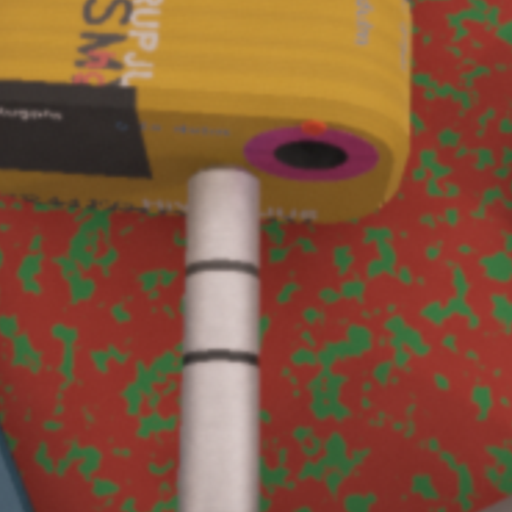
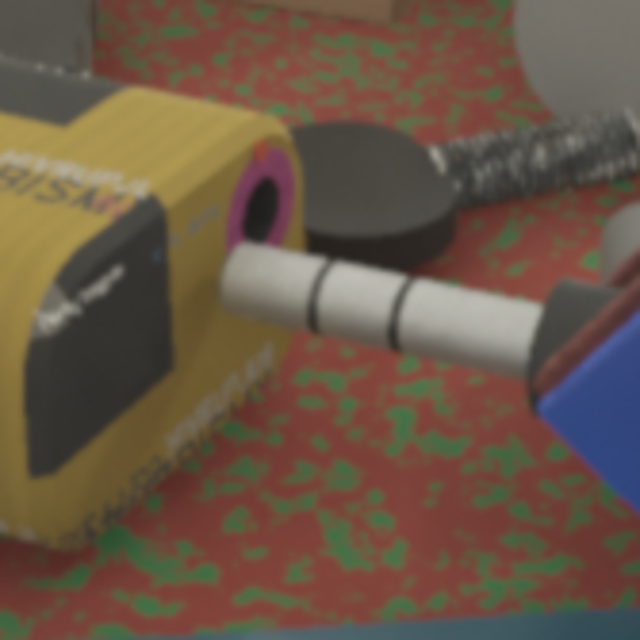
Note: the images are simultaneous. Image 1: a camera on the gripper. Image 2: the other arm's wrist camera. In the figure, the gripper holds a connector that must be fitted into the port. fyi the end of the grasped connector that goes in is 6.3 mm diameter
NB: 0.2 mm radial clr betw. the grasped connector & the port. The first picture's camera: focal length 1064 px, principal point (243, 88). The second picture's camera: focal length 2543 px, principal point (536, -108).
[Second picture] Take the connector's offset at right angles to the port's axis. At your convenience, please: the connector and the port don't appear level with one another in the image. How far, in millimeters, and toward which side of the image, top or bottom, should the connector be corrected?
Toward the top, 6.1 mm

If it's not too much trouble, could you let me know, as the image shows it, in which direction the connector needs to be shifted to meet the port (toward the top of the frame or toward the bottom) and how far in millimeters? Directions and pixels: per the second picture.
Toward the top of the frame, 6.1 mm

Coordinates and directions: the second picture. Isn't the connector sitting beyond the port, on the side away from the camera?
No

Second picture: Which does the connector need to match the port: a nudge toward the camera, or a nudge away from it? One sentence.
It needs a nudge away from the camera.

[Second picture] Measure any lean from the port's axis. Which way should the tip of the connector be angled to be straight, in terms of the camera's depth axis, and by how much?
Away from the camera, 3.7°

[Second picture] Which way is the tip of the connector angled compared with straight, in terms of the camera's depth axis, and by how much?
Toward the camera, 3.7°
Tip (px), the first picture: (223, 173)
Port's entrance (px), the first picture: (310, 155)
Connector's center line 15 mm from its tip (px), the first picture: (221, 339)
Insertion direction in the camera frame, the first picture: [0.08, -0.89, 0.46]
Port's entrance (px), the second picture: (260, 212)
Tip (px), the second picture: (228, 276)
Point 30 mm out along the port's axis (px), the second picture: (567, 285)
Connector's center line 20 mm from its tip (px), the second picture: (441, 323)
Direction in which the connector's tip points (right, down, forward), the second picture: [-0.93, -0.15, 0.33]
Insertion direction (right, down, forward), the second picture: [-0.91, -0.15, 0.39]
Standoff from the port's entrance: 1.3 mm
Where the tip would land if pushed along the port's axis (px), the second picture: (216, 273)
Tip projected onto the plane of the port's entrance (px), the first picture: (224, 160)

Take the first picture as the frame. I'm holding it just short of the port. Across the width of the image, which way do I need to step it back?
To the right.

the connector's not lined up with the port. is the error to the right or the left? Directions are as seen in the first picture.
to the left
